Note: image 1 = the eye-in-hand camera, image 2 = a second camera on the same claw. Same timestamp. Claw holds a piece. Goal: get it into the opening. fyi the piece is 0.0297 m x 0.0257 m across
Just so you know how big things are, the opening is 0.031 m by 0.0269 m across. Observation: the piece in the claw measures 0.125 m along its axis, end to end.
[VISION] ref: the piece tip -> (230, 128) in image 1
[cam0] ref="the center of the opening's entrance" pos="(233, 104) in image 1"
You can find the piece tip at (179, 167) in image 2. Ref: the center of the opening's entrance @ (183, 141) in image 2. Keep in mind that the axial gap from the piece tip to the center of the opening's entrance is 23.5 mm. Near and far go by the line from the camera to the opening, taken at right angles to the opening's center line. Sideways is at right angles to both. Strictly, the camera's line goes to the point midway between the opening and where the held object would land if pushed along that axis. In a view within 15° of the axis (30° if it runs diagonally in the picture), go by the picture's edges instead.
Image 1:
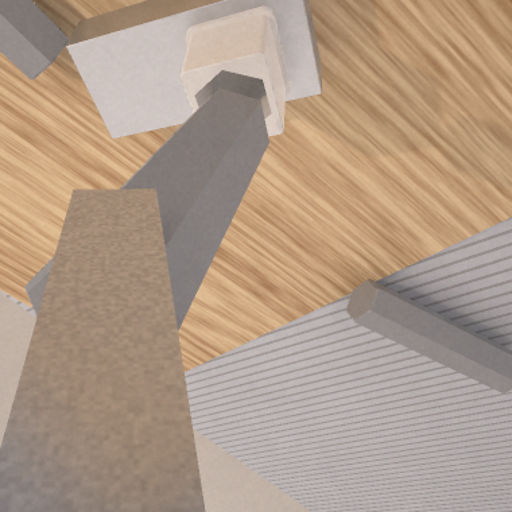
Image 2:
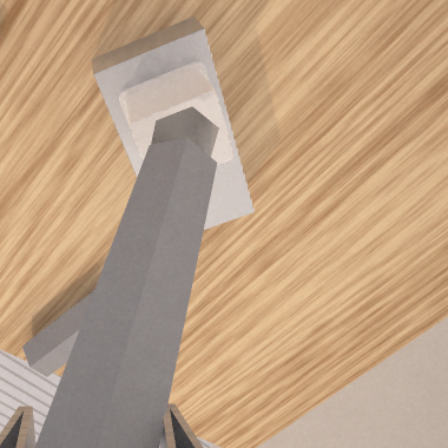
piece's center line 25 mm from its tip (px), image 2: (167, 209)
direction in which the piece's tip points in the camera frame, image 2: [0.25, -0.67, 0.70]
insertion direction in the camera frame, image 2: [-0.08, -0.57, 0.82]
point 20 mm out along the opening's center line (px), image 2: (192, 163)
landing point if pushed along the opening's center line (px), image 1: (235, 91)
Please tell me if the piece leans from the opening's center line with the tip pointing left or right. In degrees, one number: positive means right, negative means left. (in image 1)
9
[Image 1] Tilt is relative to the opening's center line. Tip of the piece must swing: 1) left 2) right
1
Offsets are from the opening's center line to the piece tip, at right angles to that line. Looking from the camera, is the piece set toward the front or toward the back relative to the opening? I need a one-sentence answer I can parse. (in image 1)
It is set toward the front.
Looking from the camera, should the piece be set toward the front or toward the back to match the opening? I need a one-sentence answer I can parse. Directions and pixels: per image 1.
It should be set toward the back.
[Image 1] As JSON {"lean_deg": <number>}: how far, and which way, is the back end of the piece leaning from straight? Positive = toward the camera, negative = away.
{"lean_deg": 19}
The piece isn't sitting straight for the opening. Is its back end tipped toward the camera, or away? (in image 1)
Toward
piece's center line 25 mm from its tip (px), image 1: (214, 149)
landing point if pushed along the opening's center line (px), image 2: (169, 141)
